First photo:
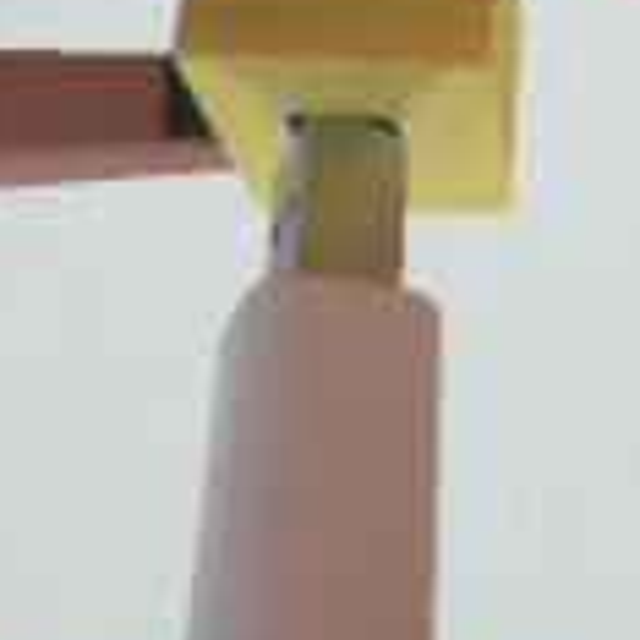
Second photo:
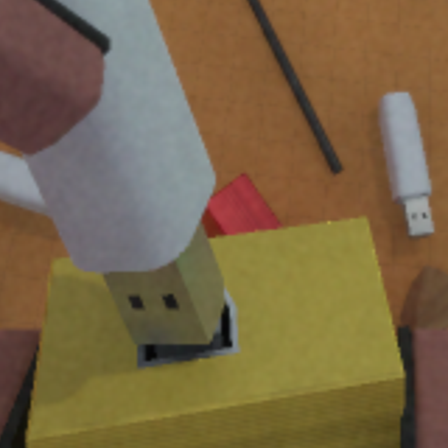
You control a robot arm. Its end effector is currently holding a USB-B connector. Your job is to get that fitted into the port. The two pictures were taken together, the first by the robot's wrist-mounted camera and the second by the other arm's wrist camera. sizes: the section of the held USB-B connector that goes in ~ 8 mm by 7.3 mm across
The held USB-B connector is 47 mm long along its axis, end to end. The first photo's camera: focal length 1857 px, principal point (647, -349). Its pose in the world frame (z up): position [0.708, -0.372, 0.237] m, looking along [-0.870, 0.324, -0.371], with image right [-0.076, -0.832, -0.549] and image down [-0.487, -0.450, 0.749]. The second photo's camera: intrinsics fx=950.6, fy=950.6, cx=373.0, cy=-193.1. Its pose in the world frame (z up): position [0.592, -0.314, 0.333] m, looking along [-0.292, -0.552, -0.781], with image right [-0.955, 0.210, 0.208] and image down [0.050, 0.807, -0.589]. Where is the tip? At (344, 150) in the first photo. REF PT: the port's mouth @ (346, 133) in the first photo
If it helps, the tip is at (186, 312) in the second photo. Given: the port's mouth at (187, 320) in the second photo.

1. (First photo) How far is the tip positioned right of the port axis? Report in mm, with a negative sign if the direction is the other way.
0

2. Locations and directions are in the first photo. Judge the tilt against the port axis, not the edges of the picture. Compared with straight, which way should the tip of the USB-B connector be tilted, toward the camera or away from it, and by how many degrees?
Toward the camera, 15°

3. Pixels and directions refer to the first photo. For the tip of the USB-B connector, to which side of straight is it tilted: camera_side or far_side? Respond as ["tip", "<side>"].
["tip", "far_side"]

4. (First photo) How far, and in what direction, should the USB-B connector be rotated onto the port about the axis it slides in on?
22 degrees counterclockwise

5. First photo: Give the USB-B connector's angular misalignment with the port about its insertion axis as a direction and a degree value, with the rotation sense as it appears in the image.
clockwise 22 deg

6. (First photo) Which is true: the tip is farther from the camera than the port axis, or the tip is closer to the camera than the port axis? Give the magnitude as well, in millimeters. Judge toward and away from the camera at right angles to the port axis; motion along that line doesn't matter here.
0 mm

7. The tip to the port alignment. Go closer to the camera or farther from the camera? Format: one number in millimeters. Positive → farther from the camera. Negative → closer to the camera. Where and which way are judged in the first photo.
0
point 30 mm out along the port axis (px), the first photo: (290, 633)
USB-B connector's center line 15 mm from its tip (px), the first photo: (328, 367)
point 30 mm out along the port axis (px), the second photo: (169, 71)
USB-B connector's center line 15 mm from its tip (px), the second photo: (136, 195)
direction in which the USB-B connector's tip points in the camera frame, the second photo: [0.24, 0.91, 0.35]
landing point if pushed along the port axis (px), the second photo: (186, 320)
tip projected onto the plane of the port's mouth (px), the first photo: (346, 133)
